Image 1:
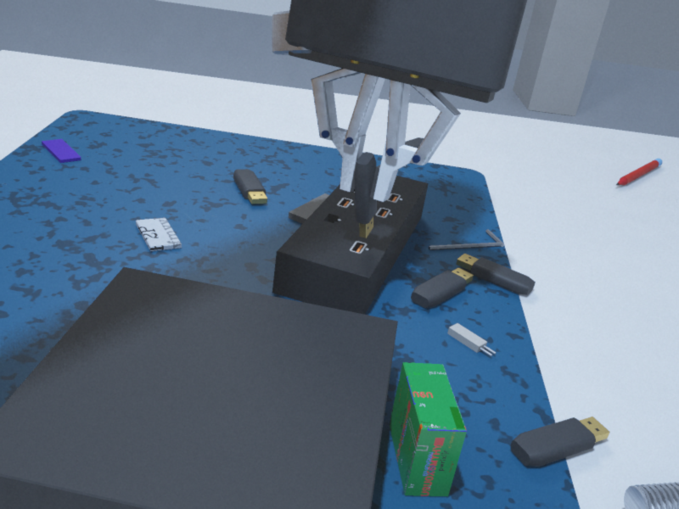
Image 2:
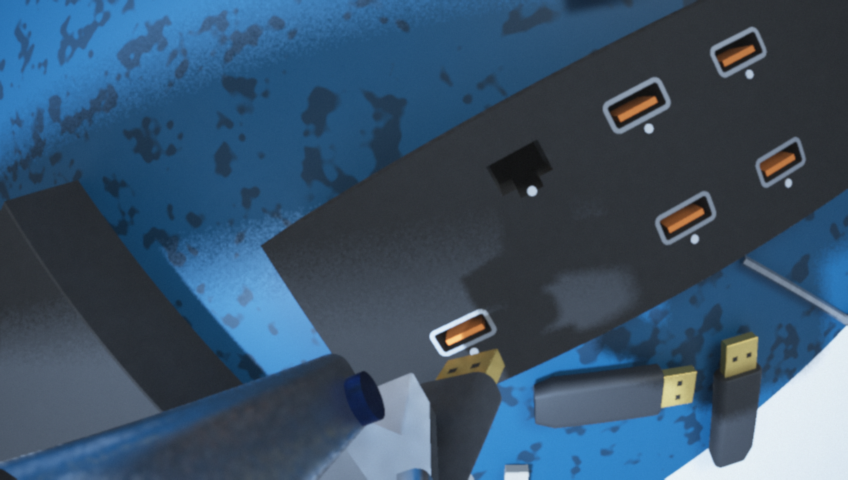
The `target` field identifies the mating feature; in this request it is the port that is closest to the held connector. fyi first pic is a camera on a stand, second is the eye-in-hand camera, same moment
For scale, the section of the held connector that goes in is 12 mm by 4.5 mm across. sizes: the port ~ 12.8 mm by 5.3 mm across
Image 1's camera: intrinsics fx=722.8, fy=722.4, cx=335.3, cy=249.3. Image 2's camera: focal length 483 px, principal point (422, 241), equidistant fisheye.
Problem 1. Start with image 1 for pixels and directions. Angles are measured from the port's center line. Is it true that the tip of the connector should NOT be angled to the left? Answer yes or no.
no

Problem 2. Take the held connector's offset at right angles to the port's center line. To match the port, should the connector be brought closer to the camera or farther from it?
Closer

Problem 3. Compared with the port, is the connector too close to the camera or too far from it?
Too far

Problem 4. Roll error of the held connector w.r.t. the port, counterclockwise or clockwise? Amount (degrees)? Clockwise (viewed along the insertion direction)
5° clockwise

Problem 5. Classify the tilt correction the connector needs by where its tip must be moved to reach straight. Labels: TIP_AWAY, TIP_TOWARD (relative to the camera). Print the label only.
TIP_TOWARD

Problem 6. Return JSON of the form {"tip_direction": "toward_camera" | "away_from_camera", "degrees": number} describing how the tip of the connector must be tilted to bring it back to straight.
{"tip_direction": "toward_camera", "degrees": 13}

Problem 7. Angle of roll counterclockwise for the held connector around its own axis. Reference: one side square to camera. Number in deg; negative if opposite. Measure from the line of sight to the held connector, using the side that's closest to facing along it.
-23
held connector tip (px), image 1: (366, 231)
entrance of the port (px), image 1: (358, 247)
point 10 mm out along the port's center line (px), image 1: (360, 232)
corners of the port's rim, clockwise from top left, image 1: (357, 241), (365, 244), (359, 252), (351, 250)
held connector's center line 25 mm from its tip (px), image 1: (365, 198)
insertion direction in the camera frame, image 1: [-0.13, 0.87, 0.47]
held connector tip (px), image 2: (475, 363)
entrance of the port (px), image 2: (463, 333)
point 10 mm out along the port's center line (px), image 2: (461, 354)
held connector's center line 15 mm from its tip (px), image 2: (453, 403)
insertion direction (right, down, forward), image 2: [0.11, -0.28, 0.95]
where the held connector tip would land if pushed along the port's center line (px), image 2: (476, 339)
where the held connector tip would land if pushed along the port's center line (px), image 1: (363, 247)

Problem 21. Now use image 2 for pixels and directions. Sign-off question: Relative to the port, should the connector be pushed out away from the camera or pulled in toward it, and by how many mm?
In toward the camera, 2 mm
